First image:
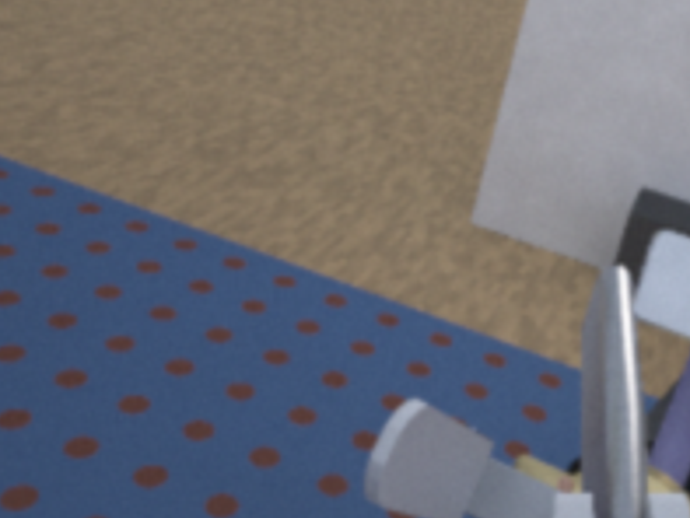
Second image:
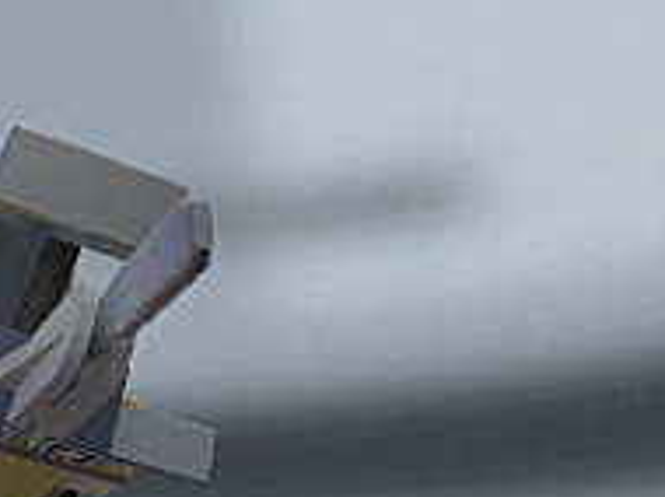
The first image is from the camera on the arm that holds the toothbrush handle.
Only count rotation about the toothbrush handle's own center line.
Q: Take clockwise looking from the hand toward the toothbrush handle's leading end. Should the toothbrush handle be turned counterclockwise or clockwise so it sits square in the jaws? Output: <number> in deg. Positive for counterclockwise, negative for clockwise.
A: 15
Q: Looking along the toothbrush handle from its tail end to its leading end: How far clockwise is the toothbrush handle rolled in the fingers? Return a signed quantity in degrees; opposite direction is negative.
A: 15
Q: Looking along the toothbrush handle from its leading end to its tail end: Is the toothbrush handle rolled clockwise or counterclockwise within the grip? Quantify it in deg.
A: counterclockwise, 15°
